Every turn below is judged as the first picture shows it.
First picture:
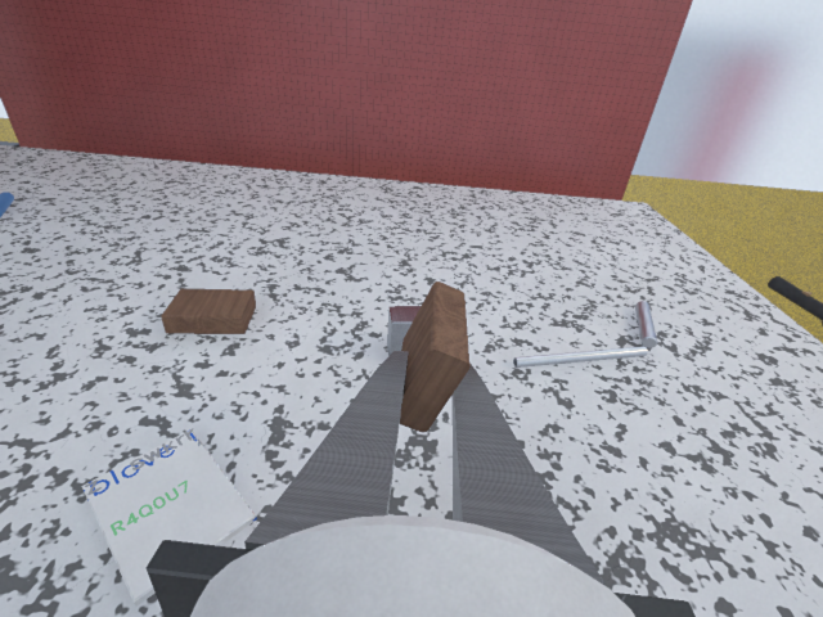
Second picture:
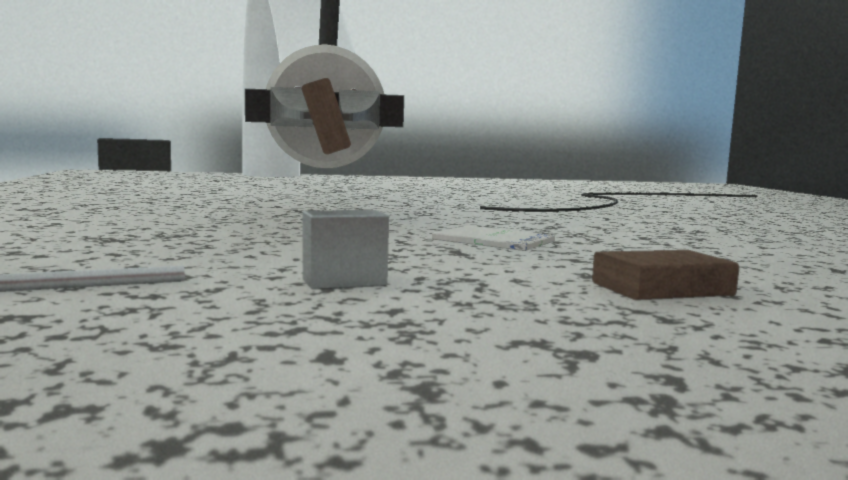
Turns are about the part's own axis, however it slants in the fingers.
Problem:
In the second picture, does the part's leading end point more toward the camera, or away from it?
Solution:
toward
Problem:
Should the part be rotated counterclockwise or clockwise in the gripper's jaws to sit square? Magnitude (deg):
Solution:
19° counterclockwise
